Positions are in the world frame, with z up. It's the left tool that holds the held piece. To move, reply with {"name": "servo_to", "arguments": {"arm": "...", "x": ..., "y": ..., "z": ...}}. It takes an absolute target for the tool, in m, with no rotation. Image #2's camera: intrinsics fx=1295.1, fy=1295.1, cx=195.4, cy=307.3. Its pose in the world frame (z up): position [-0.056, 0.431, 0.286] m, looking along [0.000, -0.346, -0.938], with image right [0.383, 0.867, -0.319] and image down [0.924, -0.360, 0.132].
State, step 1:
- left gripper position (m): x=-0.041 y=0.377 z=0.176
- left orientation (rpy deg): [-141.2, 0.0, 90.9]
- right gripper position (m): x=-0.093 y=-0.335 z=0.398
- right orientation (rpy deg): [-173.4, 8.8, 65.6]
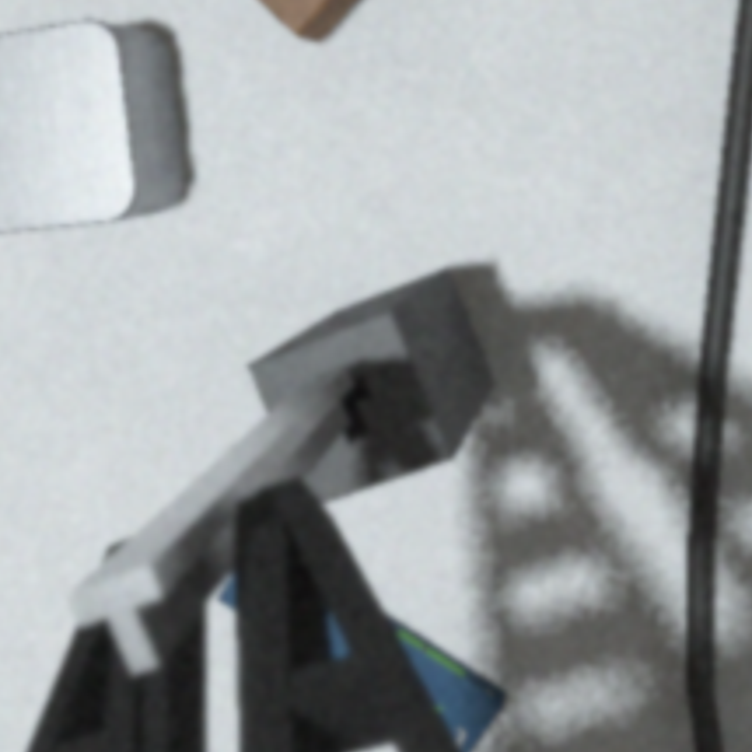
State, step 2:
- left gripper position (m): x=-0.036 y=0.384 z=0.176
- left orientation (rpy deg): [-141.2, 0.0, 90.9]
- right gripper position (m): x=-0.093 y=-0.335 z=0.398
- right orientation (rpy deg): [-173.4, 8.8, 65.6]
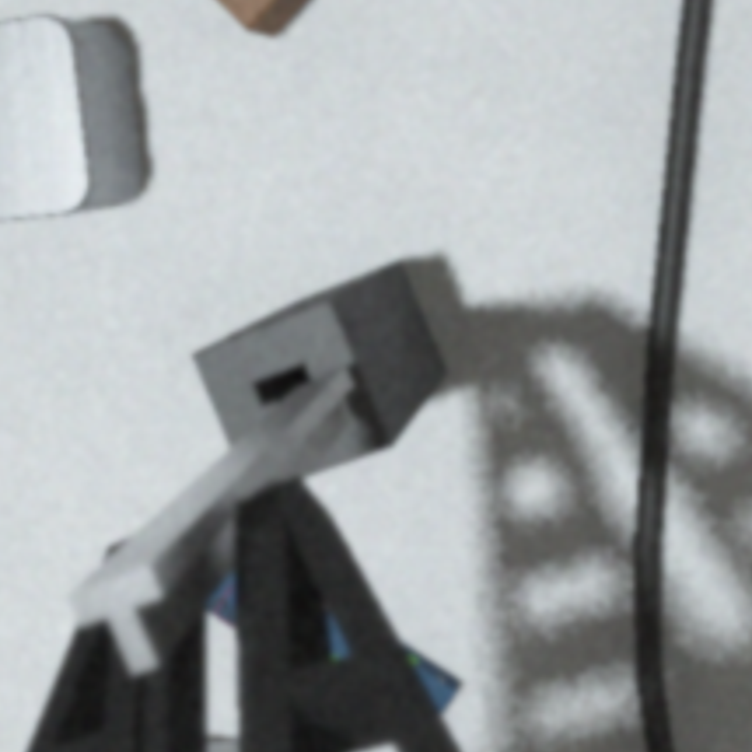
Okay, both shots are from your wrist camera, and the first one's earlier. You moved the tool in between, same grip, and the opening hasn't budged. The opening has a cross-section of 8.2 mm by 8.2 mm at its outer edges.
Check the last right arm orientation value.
[-173.4, 8.8, 65.6]
